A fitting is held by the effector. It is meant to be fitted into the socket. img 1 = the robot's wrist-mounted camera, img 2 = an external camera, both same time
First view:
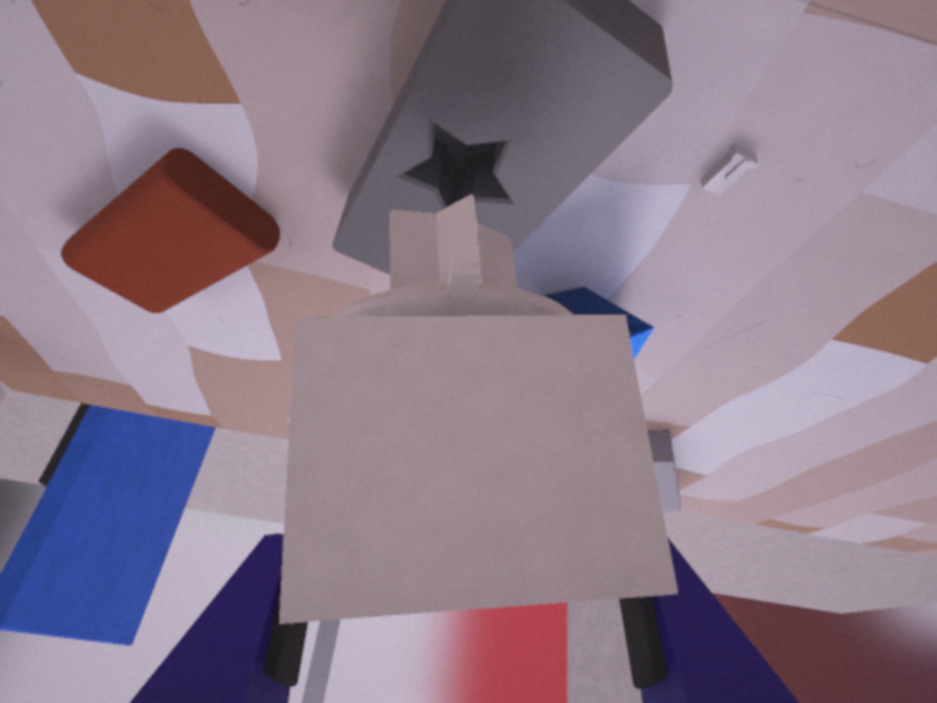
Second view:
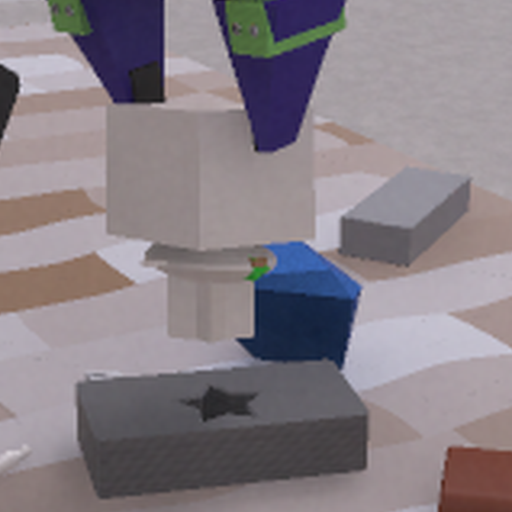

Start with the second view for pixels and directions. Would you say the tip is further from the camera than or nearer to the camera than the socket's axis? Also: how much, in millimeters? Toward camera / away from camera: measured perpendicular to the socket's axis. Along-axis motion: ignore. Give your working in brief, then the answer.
The second view: tip at x=211, y=335, socket at x=220, y=402
The first view: tip at x=445, y=235, socket at x=459, y=174
Let g be the gap along the axis, d the offset away from the second view's camera, and s the offset to the right in the second view
s ≈ -3.7 mm
In the second view it looks 24.3 mm out along the axis: 0.9 g + 0.43 d = 24.3
In the first view it looks -1.2 mm across the axis (right is positive): 0.82 d - 0.57 s = -1.2
Solving: g = 28.9 mm, d = -4.0 mm
So: Nearer, 4.0 mm

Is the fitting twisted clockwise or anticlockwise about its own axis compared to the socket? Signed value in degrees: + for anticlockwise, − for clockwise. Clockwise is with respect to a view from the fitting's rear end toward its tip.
23

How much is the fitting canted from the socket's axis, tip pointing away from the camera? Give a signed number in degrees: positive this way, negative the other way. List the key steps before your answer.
If it were straight, the fitting would be seen about 67° from end-on
It's seen about 79° from end-on
Its rear end leans 79 - 67 = 12° further from the camera, so its tip points nearer to the camera
So: -12
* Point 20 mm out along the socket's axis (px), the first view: x=451, y=225
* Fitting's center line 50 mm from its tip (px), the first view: x=457, y=433
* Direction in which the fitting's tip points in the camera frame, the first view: [-0.07, -0.91, 0.41]
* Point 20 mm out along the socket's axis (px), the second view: x=221, y=353
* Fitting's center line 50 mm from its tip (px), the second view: x=209, y=198
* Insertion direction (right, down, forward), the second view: [-0.03, 0.89, 0.45]
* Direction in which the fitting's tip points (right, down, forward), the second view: [-0.01, 0.97, 0.25]
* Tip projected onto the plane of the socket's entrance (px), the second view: x=210, y=406
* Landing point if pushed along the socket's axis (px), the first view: x=458, y=158

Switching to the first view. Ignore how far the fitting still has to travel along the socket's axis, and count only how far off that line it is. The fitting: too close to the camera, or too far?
Too close
